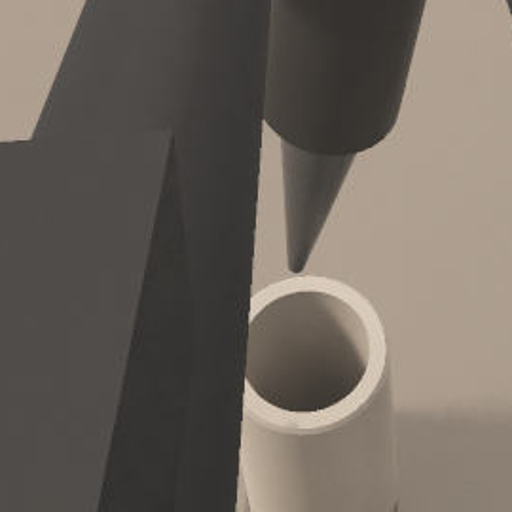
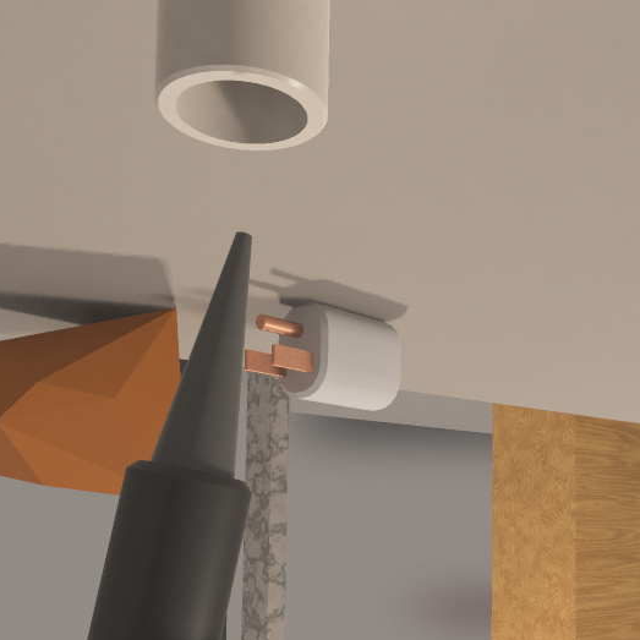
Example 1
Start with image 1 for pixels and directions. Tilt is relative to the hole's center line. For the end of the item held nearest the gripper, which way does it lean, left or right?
right
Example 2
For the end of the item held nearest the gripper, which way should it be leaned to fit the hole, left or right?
left
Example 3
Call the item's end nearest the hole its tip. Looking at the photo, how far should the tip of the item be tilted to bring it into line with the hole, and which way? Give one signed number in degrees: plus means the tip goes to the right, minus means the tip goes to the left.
10°
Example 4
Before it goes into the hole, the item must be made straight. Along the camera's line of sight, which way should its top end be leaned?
Away from the camera
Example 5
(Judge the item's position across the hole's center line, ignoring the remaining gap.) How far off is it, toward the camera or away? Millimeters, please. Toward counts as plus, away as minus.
-1.9 mm
